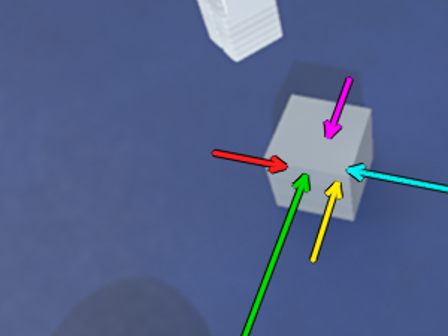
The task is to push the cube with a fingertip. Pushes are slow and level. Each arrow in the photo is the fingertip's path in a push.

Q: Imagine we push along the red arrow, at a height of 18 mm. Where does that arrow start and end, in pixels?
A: From [214, 152] to [284, 166]

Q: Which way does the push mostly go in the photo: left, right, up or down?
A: right

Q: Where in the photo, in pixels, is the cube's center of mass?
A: [323, 158]

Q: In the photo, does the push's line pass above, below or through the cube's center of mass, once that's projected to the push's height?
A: Below it

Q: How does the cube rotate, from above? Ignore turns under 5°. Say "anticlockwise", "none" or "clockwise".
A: anticlockwise
